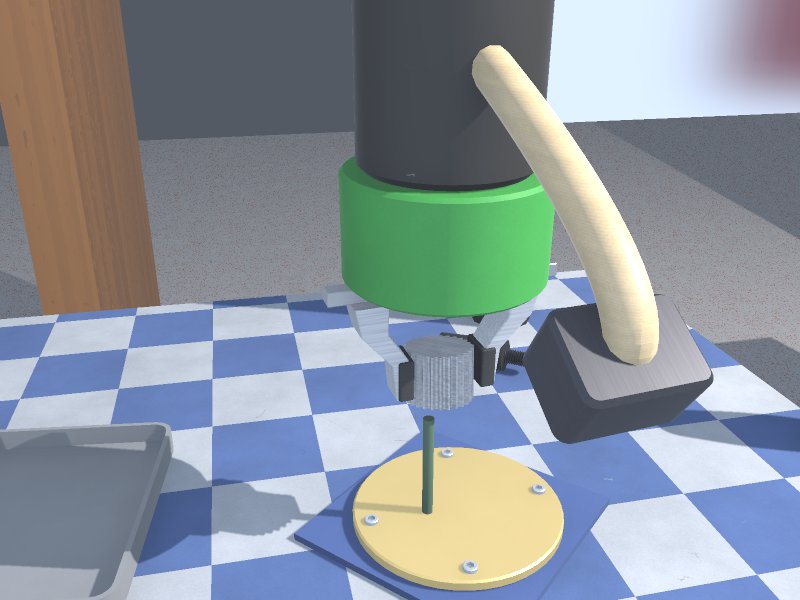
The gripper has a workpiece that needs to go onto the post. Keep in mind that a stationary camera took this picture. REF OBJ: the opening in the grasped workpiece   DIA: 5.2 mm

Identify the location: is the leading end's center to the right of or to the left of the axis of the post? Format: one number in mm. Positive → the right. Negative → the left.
4
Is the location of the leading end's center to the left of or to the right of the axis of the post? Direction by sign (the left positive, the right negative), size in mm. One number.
-4
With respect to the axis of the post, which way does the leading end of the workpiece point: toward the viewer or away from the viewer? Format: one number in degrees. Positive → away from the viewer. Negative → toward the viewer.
-7
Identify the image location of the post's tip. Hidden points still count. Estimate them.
(428, 418)
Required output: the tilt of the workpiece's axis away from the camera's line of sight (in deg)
67°
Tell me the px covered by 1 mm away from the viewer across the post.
1.2
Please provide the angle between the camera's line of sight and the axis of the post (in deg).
58°
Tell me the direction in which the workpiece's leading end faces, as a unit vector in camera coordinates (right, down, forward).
[0.02, 0.96, 0.27]
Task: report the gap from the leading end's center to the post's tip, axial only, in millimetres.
12 mm
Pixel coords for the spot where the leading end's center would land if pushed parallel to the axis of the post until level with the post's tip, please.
(438, 419)
